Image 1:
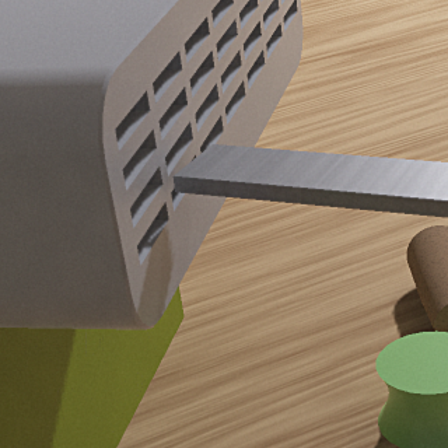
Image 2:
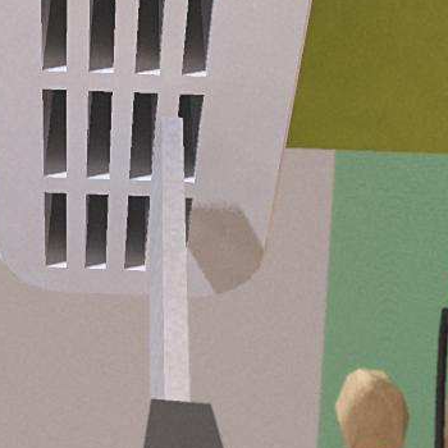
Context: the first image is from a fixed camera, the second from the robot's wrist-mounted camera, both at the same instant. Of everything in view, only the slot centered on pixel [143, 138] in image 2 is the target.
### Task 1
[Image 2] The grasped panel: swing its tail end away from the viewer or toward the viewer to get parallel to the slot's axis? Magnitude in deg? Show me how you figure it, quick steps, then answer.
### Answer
Tip at (165, 153)
30 mm back along its center line: (167, 300)
If it were straight, that would be at (167, 276)
The difference has a component of 26.6 px away from the viewer
At about 4.85 px/mm, that's 26.6 / 4.85 = 5.5 mm
Its tail end leans asin(5.5 / 30) = 11° that way, so its tip points toward the viewer
Final answer: Toward, 11°
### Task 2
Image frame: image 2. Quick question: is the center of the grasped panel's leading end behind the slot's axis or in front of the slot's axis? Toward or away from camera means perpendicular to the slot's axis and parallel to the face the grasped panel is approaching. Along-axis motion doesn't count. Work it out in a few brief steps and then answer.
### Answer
Image 2: tip at (165, 153), slot at (143, 138)
Image 1: tip at (193, 167), slot at (179, 147)
Let g be the gap along the axis, d the offset away from image 2's camera, and s the offset to the right in image 2
s ≈ 3.7 mm
In image 2 it looks 2.5 mm out along the axis: 0.59 g + 0.81 d - 0.01 s = 2.5
In image 1 it looks 2.6 mm out along the axis: 0.95 g - 0.27 d + 0.14 s = 2.6
Solving: g = 2.6 mm, d = 1.3 mm
Final answer: Behind
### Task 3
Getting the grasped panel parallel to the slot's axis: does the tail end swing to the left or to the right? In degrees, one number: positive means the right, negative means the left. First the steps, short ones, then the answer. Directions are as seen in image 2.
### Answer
Tip at (165, 153)
30 mm back along its center line: (167, 300)
If it were straight, that would be at (167, 276)
The difference has a component of 0.6 px to the left
At about 6.75 px/mm, that's 0.6 / 6.75 = 0.1 mm
Its tail end leans asin(0.1 / 30) = 0° that way
Final answer: 0
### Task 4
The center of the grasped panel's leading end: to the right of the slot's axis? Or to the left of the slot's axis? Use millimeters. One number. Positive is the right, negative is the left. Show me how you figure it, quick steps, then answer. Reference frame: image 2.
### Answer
Tip at (165, 153), slot at (143, 138)
Gap along the axis ≈ 2.6 mm
Pushed straight in, it lands at (165, 143)
Its miss has a component of 22.0 px to the right
Scale that way ≈ 5.97 px/mm
Offset = 22.0 / 5.97 = 3.7 mm
Final answer: 3.7
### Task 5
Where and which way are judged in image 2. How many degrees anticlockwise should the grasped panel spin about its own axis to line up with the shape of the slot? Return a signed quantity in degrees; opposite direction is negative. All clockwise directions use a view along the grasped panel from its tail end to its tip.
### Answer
3
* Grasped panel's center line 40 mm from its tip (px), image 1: (387, 184)
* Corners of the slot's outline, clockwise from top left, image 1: (190, 120), (193, 138), (168, 176), (165, 157)
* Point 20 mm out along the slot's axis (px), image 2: (142, 215)
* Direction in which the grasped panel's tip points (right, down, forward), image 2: [0.03, -0.82, 0.57]
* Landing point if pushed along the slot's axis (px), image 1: (181, 167)
